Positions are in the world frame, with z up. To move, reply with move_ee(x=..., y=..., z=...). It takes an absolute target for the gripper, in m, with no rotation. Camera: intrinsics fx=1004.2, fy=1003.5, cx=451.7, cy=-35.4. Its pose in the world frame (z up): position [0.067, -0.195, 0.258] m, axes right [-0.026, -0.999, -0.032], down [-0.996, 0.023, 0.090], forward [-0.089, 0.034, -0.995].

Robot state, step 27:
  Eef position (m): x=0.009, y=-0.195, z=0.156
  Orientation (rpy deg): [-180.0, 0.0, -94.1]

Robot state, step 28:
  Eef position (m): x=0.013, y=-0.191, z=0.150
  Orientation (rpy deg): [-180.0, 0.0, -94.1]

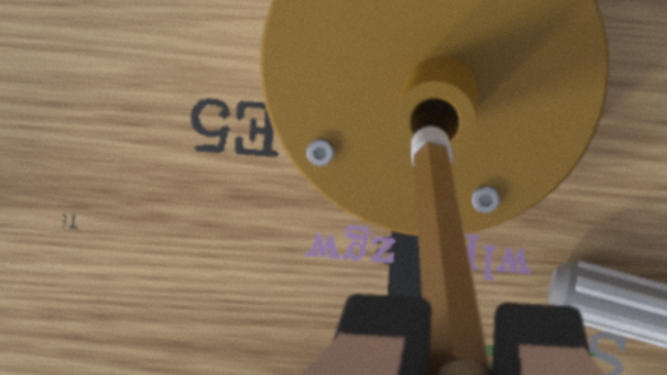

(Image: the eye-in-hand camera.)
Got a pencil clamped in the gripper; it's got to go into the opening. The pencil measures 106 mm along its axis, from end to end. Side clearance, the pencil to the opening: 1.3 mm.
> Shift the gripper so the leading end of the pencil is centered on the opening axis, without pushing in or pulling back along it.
move_ee(x=0.015, y=-0.192, z=0.150)
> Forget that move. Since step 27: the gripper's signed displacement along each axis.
x=0.004, y=0.004, z=-0.006
